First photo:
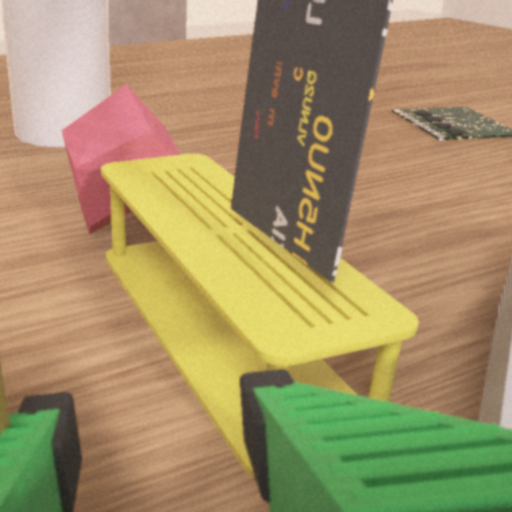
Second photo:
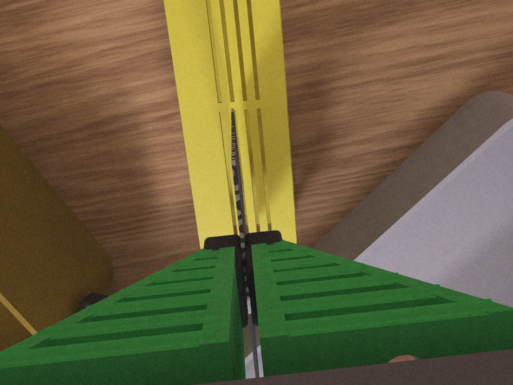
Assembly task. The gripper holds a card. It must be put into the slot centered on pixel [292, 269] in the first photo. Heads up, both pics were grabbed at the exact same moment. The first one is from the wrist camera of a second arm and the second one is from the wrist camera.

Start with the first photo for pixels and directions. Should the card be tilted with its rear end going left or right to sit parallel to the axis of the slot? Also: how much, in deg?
Left, 4°
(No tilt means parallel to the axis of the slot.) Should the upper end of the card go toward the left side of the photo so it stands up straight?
Yes
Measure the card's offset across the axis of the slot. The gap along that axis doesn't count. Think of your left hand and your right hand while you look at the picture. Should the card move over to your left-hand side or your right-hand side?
It should move over to the right-hand side.
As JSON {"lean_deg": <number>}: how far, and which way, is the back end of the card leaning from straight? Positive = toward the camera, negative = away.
{"lean_deg": -6}
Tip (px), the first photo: (275, 241)
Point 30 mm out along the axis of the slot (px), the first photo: (304, 158)
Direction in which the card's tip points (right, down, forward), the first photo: [-0.09, 0.89, 0.44]
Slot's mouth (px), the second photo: (252, 176)
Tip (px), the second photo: (240, 178)
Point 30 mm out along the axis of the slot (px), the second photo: (247, 204)
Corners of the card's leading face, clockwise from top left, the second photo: (231, 112), (234, 112), (247, 239), (245, 239)
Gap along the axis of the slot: 7.7 mm
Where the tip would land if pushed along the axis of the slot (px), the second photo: (241, 172)
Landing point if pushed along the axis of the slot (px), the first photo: (273, 268)
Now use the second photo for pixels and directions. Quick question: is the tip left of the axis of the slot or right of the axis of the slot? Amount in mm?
Left, 4.8 mm
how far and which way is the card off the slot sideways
4.8 mm left
